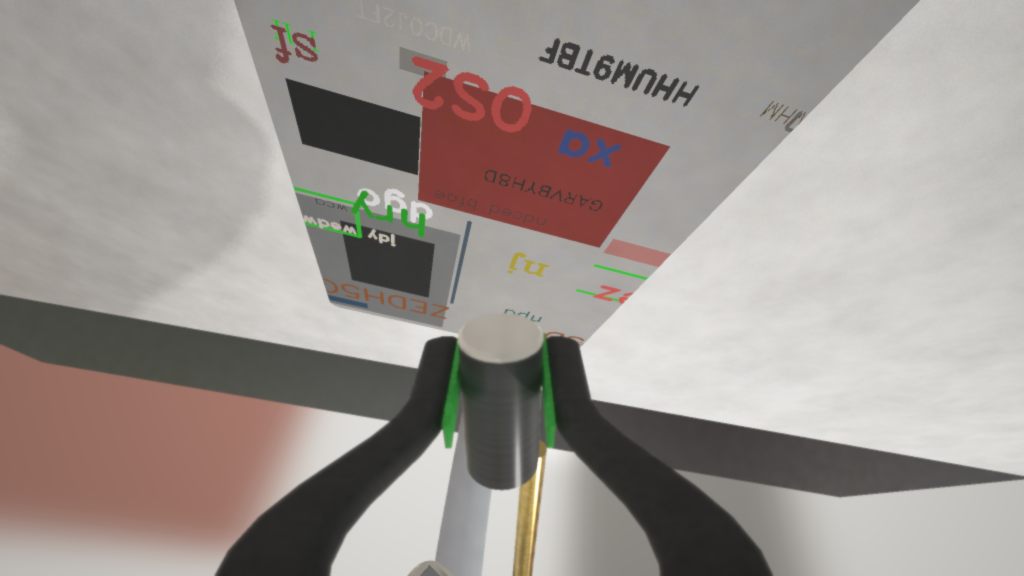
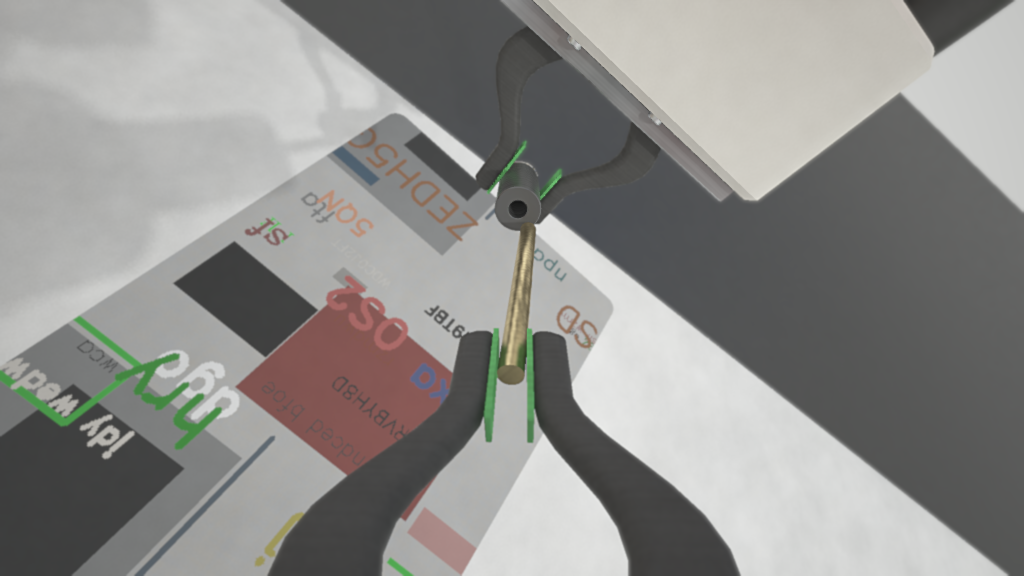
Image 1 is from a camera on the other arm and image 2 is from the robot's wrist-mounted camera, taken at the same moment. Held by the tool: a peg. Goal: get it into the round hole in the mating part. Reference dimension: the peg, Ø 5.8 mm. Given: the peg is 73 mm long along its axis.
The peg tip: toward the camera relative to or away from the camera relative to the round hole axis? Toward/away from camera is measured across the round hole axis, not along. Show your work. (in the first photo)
The first photo: tip at (534, 448), round hole at (502, 459)
The second photo: tip at (528, 229), round hole at (517, 209)
Let g be the gap along the axis, d the offset away from the first photo's camera, and s the offset to the right in the first photo
s ≈ 7.4 mm
In the first photo it looks -2.3 mm out along the axis: 0.67 g - 0.74 d + 0.04 s = -2.3
In the second photo it looks 6.9 mm out along the axis: 0.36 g + 0.78 d + 0.52 s = 6.9
Solving: g = 0.3 mm, d = 3.8 mm
Answer: Away
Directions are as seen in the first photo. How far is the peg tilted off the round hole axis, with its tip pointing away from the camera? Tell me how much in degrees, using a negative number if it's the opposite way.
-2
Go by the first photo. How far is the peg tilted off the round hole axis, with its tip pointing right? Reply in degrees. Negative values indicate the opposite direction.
3
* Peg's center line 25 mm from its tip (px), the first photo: (528, 516)
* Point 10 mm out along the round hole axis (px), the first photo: (502, 490)
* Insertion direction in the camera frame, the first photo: [0.00, -0.91, -0.41]
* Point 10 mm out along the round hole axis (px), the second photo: (517, 220)
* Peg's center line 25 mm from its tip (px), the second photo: (524, 263)
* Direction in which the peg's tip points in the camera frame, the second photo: [0.08, -0.54, 0.84]
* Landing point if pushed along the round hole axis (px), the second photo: (528, 229)
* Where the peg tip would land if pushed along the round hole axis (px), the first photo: (534, 447)
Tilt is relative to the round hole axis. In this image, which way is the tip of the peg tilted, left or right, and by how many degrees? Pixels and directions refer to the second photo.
Right, 3 degrees
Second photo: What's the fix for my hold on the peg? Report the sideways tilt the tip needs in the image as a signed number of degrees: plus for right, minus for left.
-3°
